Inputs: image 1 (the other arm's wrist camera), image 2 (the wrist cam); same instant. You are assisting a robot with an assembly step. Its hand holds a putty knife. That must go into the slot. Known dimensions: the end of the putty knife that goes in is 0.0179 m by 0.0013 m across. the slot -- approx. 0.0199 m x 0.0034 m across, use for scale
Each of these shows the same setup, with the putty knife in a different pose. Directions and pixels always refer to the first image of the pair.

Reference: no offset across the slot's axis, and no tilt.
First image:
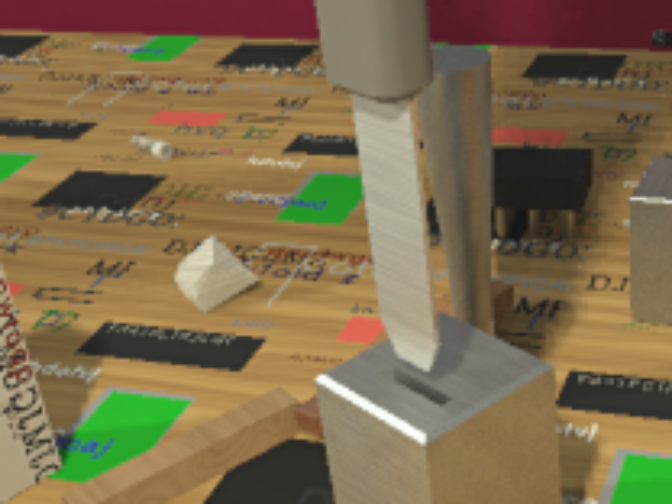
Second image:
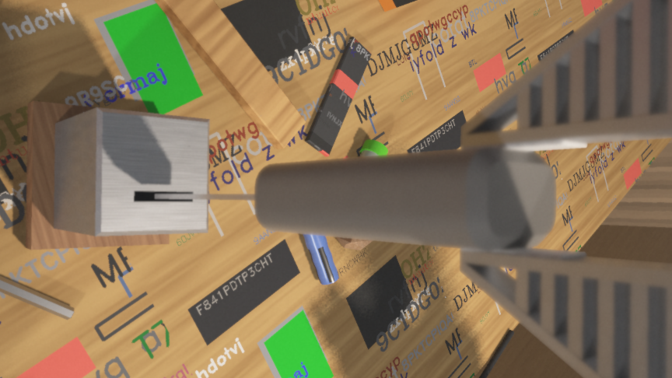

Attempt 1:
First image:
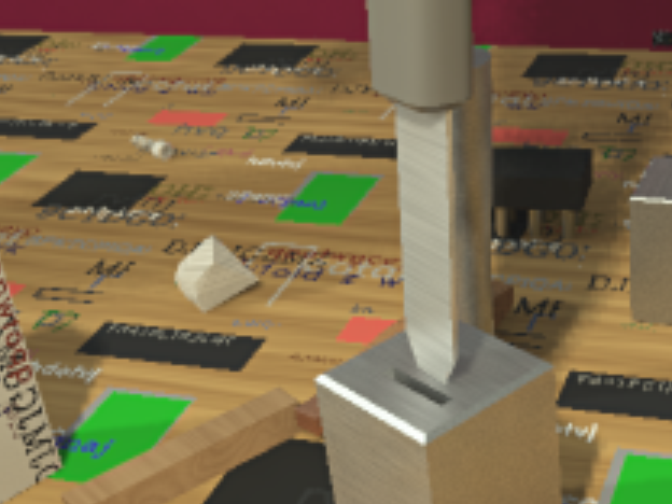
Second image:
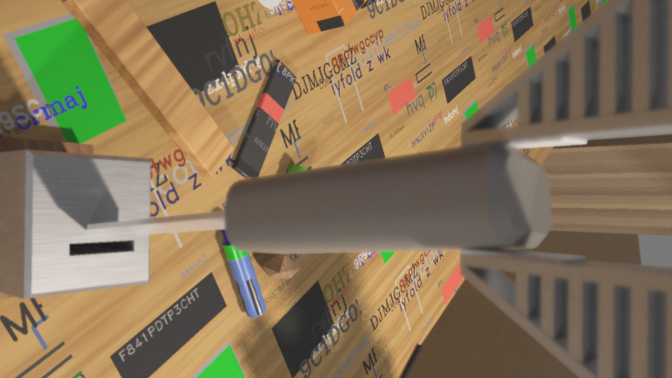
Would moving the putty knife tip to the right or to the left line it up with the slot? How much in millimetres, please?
3.7 mm left

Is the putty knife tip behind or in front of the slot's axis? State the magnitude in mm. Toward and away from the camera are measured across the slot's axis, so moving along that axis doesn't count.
3.0 mm behind

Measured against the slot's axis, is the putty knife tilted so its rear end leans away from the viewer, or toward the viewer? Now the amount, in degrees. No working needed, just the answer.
3° away
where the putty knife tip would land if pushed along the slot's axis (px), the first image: (432,376)

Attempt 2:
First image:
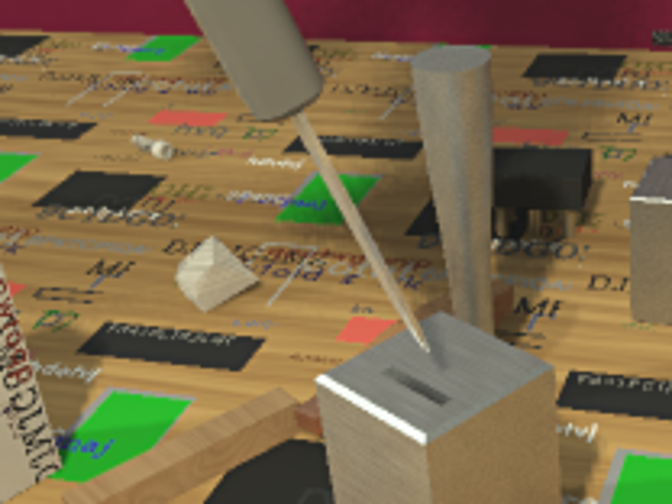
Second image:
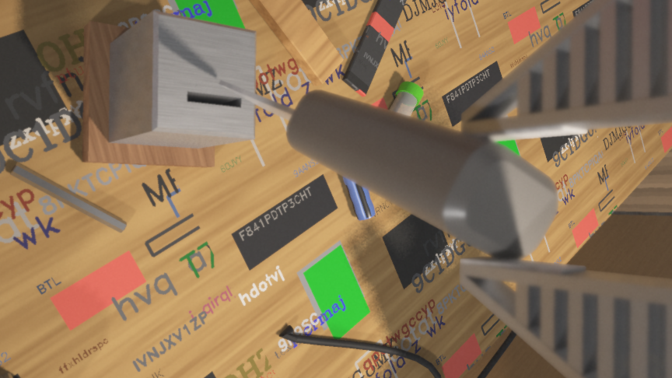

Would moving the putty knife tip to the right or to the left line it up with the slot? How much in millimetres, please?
1.9 mm left

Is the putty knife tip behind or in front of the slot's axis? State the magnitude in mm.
0.7 mm in front

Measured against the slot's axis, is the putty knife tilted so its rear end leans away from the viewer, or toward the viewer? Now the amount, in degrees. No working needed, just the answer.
5° toward
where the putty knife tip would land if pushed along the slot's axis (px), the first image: (425,386)

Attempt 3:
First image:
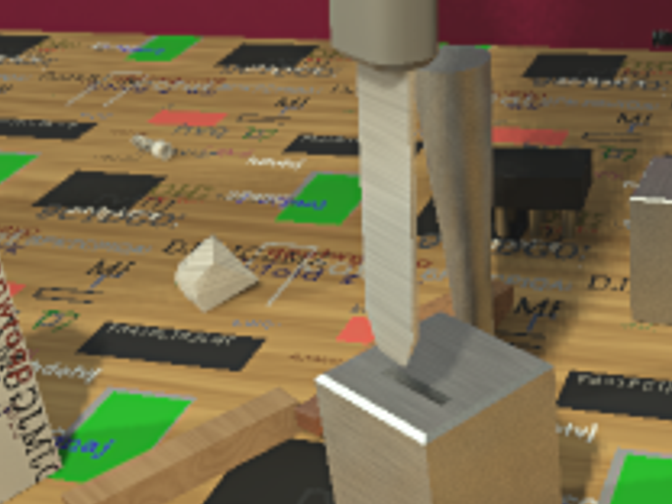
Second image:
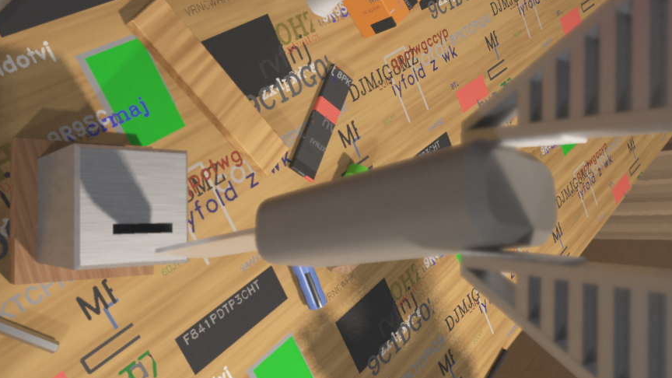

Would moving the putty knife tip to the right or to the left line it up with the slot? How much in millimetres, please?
4.4 mm right

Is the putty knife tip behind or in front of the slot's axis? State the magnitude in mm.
8.2 mm in front

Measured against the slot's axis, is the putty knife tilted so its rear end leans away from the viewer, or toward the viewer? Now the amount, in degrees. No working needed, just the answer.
4° away
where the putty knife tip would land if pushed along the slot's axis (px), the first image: (398,409)

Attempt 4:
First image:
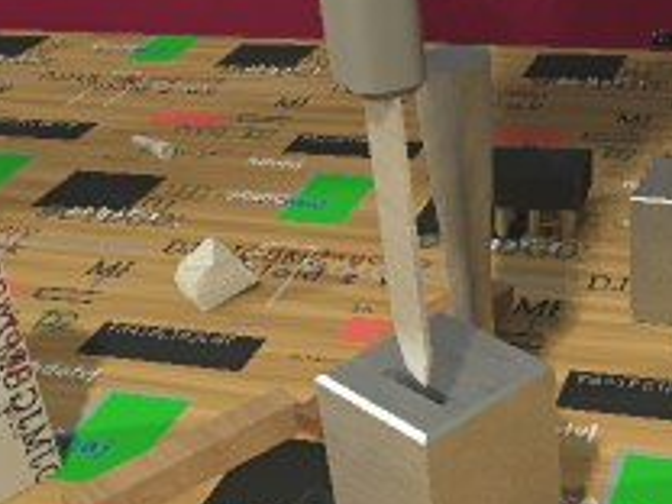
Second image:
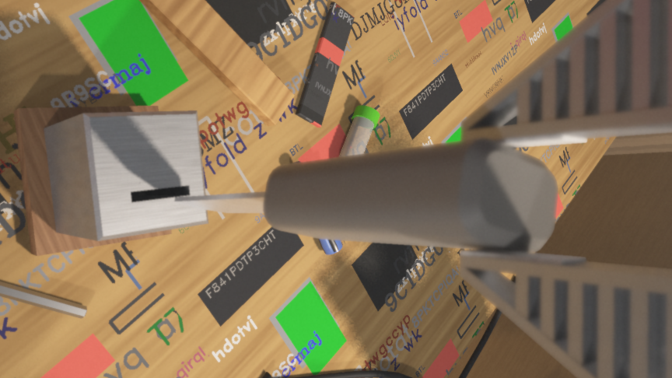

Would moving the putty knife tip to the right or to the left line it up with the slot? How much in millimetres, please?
0.3 mm left

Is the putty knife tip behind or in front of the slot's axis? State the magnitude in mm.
7.9 mm in front

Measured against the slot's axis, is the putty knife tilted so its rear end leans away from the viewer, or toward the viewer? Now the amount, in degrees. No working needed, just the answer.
4° away
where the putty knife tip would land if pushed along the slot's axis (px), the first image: (420,405)

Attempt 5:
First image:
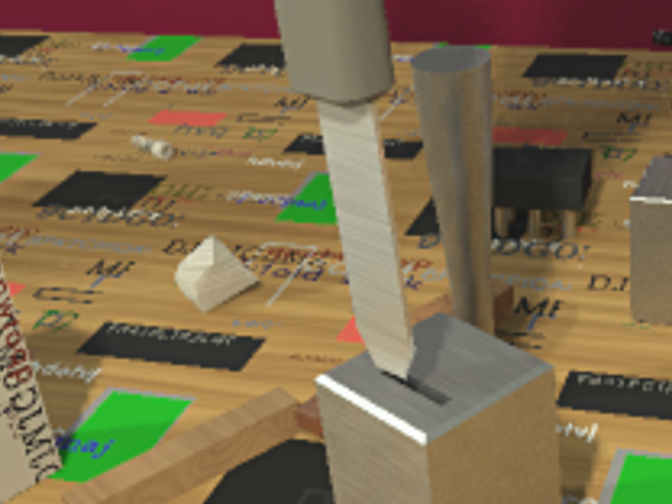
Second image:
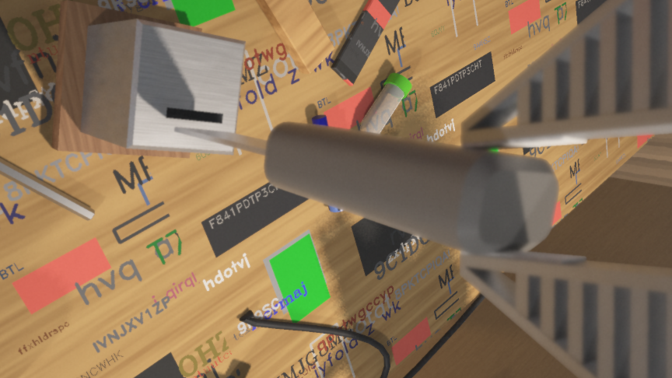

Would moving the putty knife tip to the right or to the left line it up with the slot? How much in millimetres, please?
5.1 mm right

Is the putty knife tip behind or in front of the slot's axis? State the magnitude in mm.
0.2 mm in front

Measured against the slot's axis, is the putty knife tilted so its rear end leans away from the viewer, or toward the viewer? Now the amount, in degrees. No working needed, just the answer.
3° away
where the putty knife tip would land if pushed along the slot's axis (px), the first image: (393,389)
